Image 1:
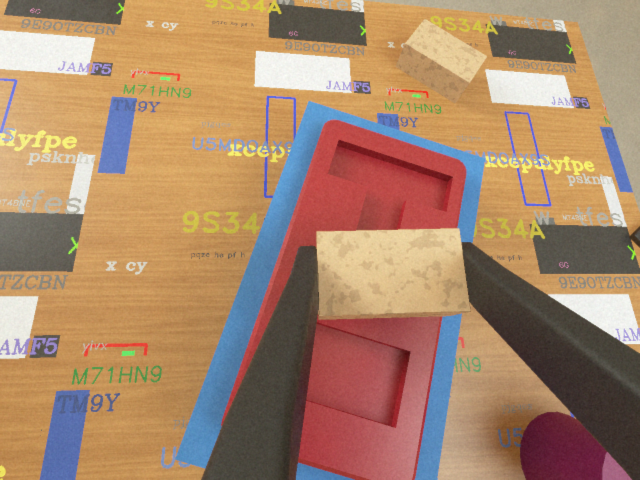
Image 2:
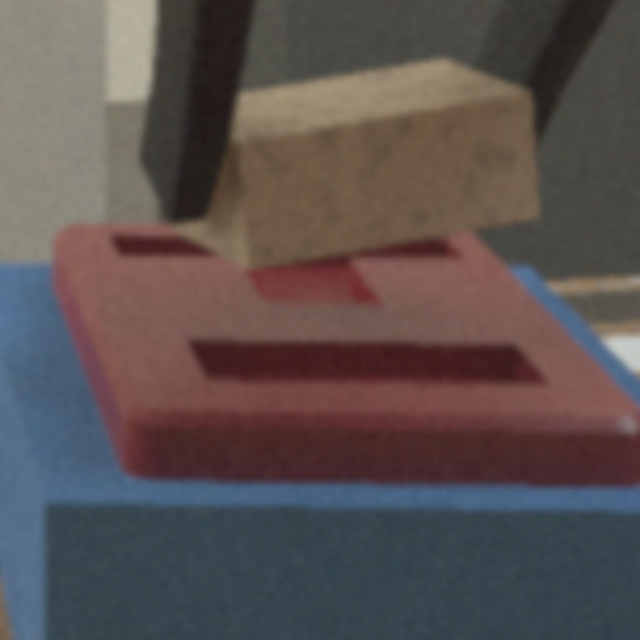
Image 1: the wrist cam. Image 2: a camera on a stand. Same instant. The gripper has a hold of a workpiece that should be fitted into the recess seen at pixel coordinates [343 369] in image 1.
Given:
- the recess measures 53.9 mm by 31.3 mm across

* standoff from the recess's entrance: 15.4 mm
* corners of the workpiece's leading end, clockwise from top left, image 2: (172, 230), (452, 181), (539, 218), (248, 271)

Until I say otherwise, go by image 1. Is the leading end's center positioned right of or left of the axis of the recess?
right
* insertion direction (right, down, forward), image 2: [0.00, 0.99, 0.10]
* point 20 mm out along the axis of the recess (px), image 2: (366, 239)

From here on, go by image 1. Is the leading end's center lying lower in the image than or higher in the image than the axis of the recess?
higher

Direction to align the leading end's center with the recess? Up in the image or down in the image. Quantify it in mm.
down, 35.3 mm

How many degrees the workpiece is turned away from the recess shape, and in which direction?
18° counterclockwise

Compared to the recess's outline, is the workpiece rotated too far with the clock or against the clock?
against

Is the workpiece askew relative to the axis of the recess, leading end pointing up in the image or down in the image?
up

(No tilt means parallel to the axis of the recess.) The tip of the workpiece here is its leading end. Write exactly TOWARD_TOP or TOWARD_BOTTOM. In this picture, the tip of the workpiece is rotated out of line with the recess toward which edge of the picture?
TOWARD_TOP
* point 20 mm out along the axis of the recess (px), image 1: (353, 371)
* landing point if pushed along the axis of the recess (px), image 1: (371, 287)
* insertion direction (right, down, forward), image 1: [-0.12, 0.31, 0.94]
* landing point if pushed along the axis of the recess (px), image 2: (351, 313)

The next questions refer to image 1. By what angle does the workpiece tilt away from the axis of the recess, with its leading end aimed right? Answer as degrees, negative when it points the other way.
7

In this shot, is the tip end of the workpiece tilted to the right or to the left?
It's tilted to the right.
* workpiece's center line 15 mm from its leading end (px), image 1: (387, 273)
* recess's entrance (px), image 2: (364, 362)
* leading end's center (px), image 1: (381, 280)
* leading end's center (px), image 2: (353, 224)
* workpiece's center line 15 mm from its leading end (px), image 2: (347, 139)

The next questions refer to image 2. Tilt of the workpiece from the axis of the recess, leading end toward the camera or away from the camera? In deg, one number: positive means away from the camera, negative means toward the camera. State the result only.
5

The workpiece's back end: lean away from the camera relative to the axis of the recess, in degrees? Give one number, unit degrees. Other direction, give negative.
-5
